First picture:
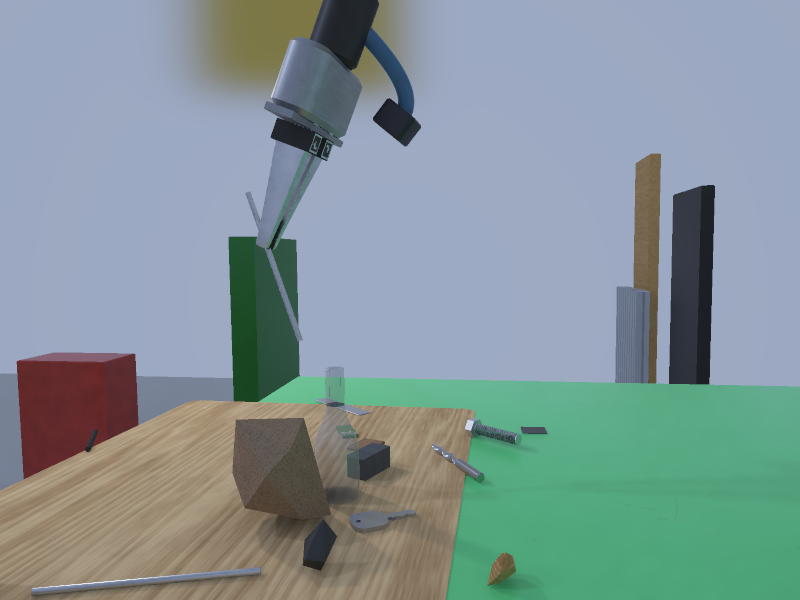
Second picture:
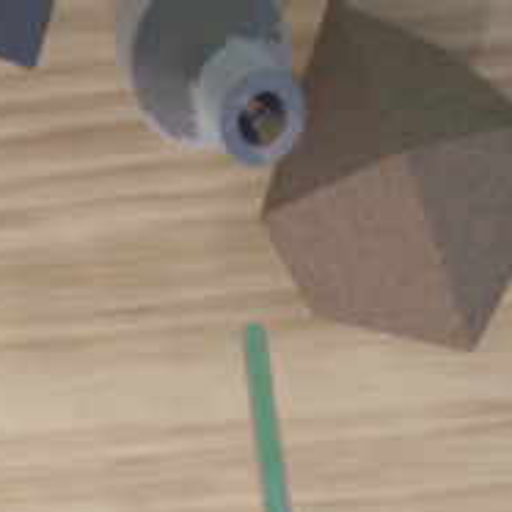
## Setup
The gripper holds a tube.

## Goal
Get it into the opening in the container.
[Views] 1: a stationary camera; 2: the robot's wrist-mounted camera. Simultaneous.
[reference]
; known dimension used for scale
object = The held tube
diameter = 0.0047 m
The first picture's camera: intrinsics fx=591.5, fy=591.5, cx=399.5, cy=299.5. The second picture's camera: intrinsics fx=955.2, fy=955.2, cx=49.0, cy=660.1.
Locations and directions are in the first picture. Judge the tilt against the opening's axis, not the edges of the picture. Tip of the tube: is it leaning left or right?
Right.
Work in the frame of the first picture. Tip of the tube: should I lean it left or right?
Left.
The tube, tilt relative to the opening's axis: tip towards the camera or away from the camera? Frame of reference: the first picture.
Towards
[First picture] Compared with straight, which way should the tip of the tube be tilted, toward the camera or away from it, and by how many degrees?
Away from the camera, 9°
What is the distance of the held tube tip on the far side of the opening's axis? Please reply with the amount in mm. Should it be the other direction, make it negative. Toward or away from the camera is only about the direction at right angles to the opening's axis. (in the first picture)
+13.0
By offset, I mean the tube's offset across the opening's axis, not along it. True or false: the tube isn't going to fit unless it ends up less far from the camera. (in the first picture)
True
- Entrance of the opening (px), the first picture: (334, 368)
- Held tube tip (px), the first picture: (300, 340)
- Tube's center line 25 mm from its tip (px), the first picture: (290, 312)
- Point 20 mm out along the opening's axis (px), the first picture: (334, 344)
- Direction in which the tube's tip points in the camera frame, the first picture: [0.34, 0.94, -0.04]
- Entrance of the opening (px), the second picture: (262, 119)
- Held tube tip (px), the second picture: (252, 332)
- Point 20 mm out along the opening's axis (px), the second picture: (285, 145)
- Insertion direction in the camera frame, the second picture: [-0.02, -0.64, 0.77]
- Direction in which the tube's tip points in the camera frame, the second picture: [0.01, -0.87, 0.50]
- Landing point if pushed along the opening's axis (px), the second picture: (232, 291)
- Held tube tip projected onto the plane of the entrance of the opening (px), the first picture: (301, 366)
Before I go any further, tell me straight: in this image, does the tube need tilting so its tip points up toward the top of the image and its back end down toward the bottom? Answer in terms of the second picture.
No
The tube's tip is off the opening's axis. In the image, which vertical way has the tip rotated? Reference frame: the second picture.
Up
